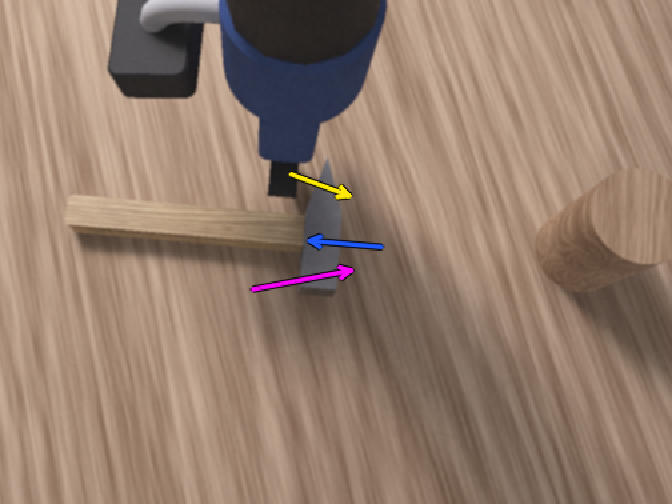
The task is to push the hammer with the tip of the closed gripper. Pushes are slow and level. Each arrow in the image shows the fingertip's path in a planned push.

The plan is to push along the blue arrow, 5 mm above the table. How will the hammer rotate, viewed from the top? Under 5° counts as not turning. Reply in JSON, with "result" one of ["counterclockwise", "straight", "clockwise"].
{"result": "straight"}
